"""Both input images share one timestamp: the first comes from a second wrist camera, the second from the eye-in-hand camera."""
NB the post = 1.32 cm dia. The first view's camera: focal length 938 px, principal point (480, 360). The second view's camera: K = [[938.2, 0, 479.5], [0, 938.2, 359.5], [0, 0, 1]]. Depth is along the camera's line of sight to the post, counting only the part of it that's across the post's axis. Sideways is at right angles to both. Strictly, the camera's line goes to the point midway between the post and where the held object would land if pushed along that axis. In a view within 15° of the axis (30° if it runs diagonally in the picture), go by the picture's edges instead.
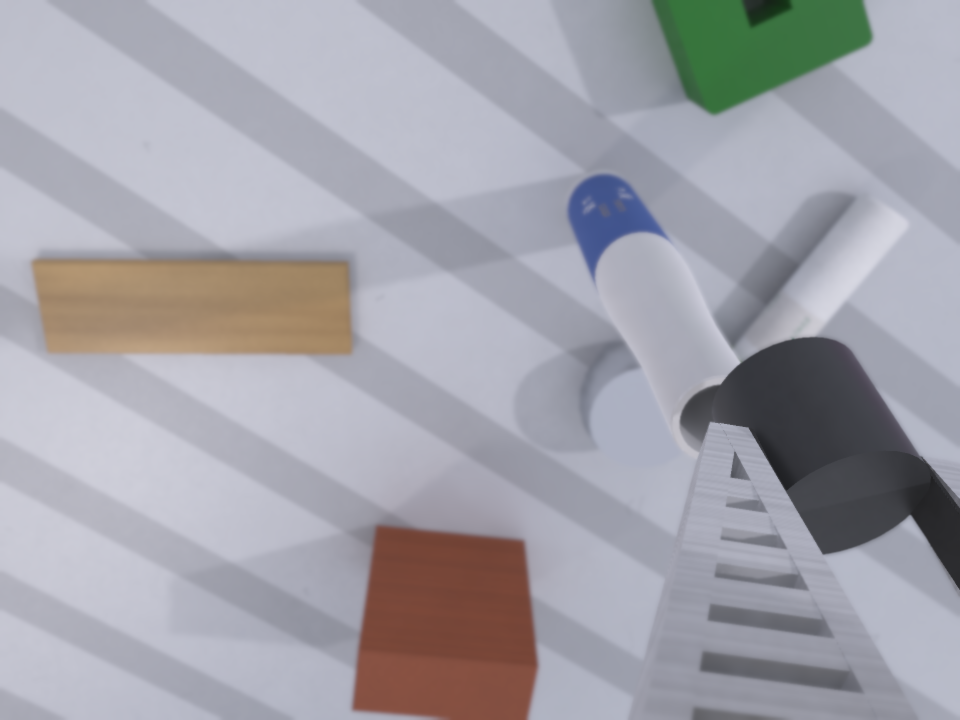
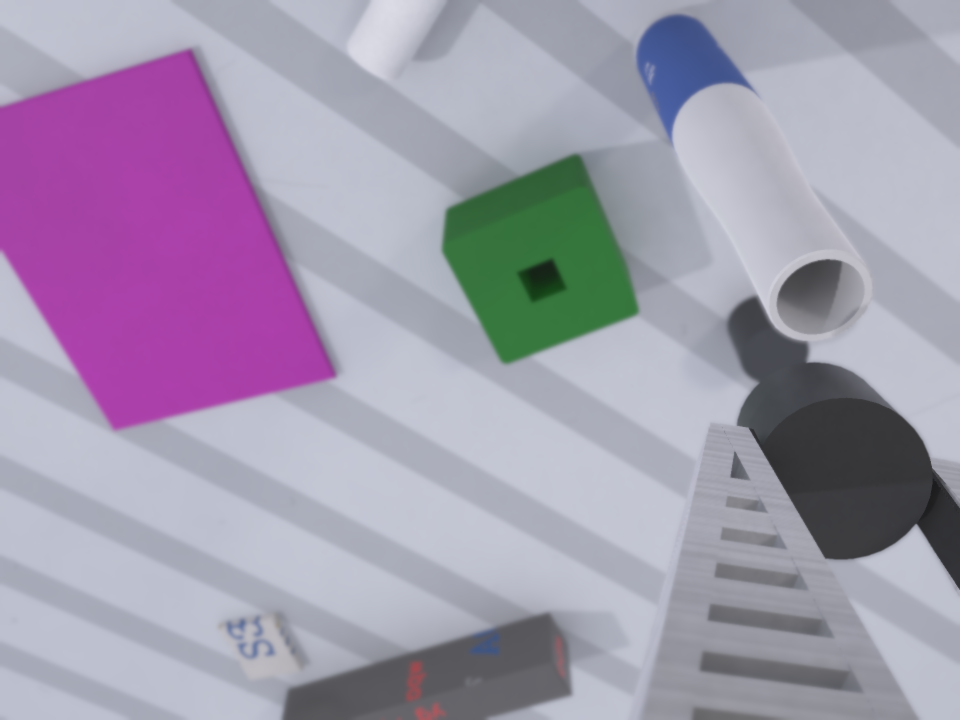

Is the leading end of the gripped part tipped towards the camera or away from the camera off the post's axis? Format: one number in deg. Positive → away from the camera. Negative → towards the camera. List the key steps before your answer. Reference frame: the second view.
If it were straight, the gripped part would be seen about 41° from end-on
It's seen about 20° from end-on
Its back end leans 41 - 20 = 21° towards the camera, so its leading end points away from the camera
=> 21
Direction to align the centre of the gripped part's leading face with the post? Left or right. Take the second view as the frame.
right
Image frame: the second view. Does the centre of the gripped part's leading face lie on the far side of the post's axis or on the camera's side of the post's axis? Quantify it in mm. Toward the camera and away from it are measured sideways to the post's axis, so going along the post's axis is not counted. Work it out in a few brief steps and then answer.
The second view: leading end at (810, 432), post at (820, 297)
The first view: leading end at (783, 390), post at (719, 420)
Let g be the gap along the axis, d the offset away from the second view's camera, and s the offset to the right in the second view
s ≈ -8.4 mm
In the second view it looks 13.5 mm out along the axis: 0.57 g + 0.82 d + 0.05 s = 13.5
In the first view it looks 0.3 mm out along the axis: 0.52 g - 0.86 d + 0.03 s = 0.3
Solving: g = 13.6 mm, d = 7.6 mm
=> far side, 7.6 mm
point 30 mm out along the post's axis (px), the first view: (791, 550)
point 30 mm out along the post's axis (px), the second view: (909, 446)
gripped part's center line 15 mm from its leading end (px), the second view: (837, 473)
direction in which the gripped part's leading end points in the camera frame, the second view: [0.15, -0.21, 0.96]
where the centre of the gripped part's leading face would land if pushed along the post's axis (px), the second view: (781, 369)
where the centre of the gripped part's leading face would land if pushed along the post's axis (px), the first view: (750, 345)
